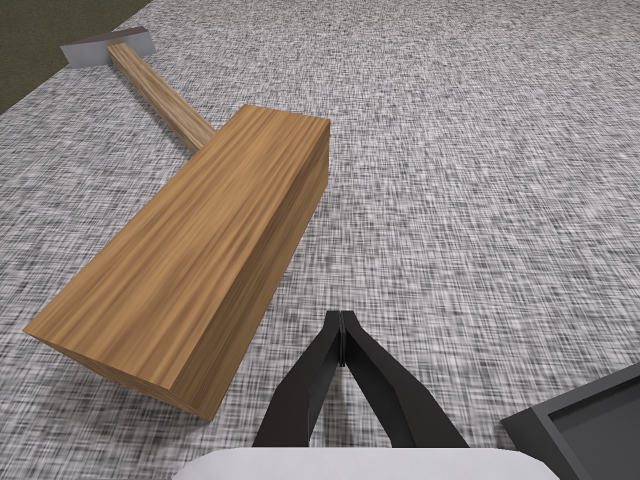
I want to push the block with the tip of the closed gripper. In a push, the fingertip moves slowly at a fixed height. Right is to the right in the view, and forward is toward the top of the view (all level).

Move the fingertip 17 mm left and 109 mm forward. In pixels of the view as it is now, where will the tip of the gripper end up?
(309, 177)

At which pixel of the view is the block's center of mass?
(231, 229)

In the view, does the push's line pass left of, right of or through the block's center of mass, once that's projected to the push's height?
Right of it

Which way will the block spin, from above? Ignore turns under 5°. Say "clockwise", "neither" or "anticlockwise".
anticlockwise

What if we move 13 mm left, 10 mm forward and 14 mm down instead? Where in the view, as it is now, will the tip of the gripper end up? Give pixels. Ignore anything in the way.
(312, 319)

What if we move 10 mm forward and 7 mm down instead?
(338, 313)
